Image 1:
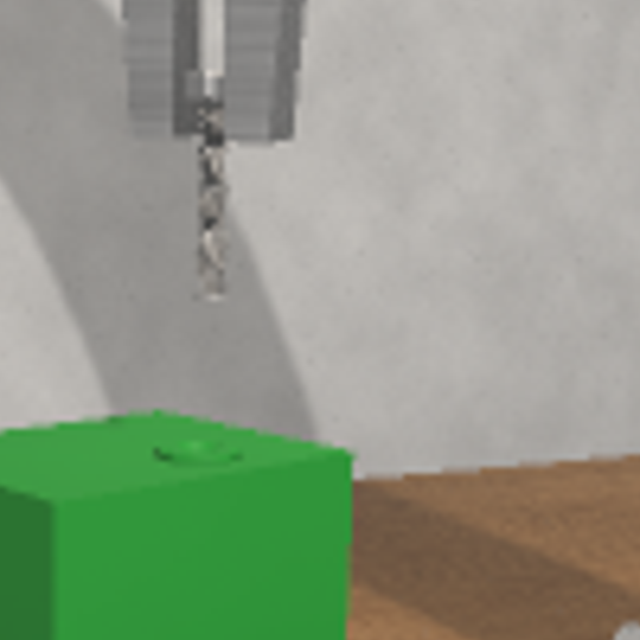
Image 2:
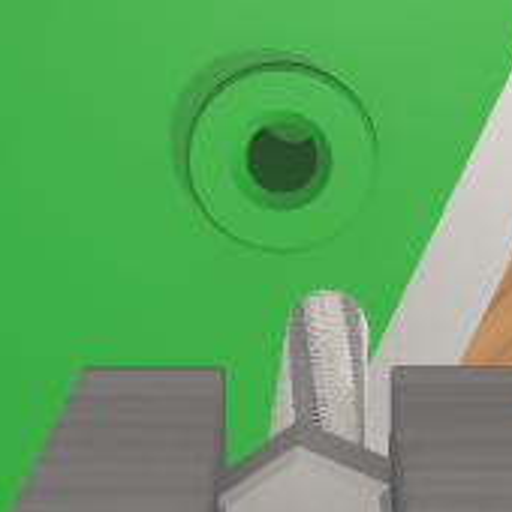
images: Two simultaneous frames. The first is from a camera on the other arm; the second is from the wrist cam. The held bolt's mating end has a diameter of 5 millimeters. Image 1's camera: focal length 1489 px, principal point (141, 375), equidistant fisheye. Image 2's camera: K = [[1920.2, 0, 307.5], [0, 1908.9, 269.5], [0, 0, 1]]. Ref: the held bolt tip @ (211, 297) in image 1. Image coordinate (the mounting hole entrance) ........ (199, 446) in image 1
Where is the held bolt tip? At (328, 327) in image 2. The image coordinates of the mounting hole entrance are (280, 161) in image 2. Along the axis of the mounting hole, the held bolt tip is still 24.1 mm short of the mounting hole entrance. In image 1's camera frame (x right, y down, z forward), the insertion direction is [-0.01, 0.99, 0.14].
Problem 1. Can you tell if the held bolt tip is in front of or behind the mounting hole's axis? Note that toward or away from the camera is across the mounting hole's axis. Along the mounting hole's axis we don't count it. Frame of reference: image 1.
In front
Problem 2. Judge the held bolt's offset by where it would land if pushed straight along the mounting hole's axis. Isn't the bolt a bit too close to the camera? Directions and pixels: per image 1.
Yes
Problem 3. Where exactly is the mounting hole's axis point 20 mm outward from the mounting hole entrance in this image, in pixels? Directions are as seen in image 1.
(201, 319)
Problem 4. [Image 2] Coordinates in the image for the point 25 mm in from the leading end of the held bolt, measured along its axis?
(313, 472)
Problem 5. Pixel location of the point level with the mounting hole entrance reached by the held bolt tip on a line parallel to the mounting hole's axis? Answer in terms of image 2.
(337, 234)
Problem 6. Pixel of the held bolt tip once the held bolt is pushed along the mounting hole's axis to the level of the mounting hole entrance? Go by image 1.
(208, 455)
